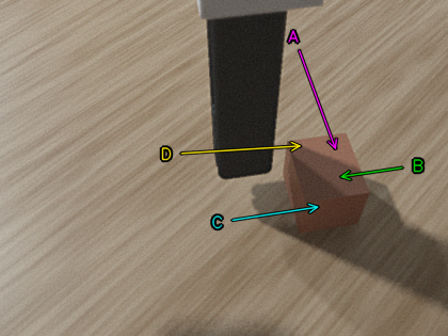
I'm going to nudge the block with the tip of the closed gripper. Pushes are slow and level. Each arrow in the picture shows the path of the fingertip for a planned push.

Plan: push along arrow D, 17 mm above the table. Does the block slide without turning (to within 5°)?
No.
